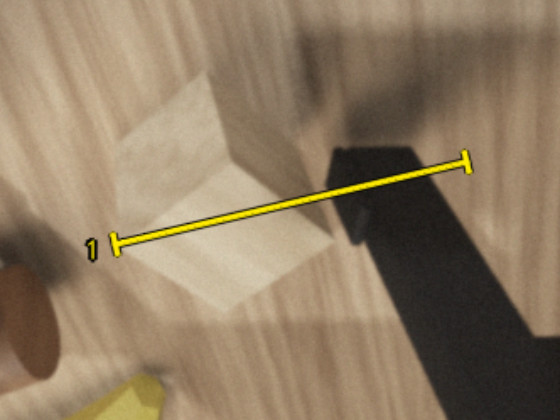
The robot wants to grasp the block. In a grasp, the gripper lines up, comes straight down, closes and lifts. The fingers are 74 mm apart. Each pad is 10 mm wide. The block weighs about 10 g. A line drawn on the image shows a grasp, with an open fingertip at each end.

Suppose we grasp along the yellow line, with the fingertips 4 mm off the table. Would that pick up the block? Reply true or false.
false
